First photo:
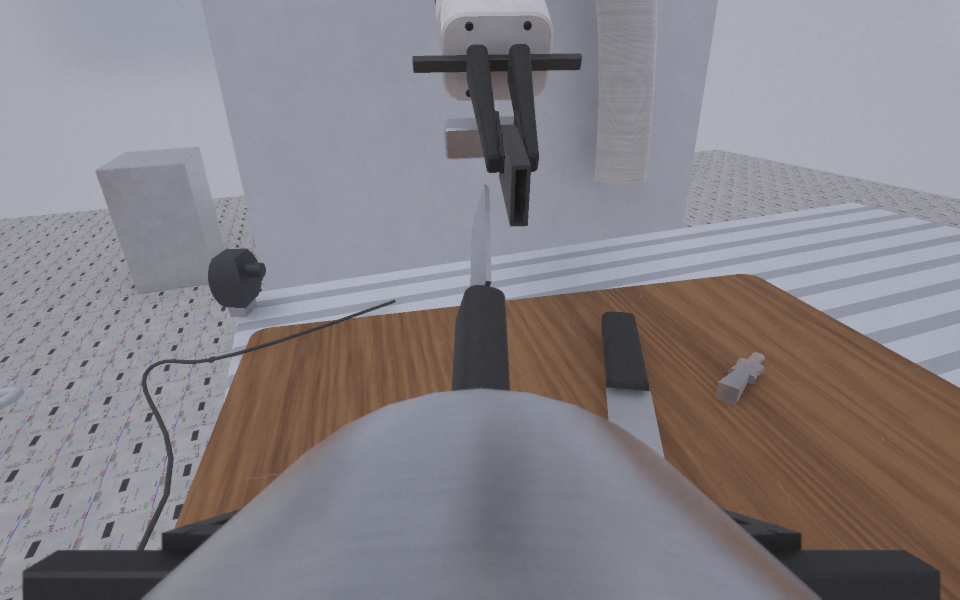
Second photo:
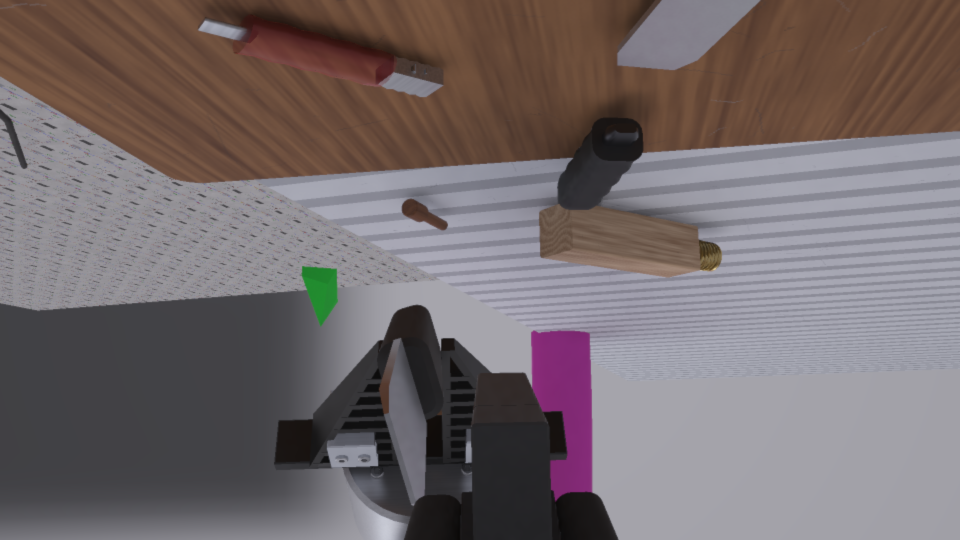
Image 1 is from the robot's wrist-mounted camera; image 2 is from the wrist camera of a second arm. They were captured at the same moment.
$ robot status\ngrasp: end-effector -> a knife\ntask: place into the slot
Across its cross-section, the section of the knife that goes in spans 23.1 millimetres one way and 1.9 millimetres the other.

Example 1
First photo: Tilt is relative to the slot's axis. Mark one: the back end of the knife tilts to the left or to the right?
left

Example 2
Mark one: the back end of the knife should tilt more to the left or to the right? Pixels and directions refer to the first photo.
right

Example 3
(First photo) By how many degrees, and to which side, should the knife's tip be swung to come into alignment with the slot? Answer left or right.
5 degrees, left

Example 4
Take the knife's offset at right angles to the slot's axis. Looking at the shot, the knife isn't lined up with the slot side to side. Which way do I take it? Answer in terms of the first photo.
Right

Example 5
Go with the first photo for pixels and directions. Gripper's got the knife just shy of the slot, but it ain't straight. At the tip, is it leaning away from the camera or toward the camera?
Toward

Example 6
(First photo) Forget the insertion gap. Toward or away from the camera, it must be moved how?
Away from the camera

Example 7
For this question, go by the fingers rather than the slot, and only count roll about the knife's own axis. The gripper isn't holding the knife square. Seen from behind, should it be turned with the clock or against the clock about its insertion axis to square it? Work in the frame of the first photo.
It should be turned against the clock.

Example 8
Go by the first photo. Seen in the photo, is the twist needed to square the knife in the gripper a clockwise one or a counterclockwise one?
It's a counterclockwise twist.

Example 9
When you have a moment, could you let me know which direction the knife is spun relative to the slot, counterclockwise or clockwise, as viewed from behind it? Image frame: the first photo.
Clockwise

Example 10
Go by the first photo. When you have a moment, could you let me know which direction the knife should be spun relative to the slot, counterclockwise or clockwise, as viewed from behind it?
Counterclockwise

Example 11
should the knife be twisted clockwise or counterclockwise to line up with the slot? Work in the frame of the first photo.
counterclockwise
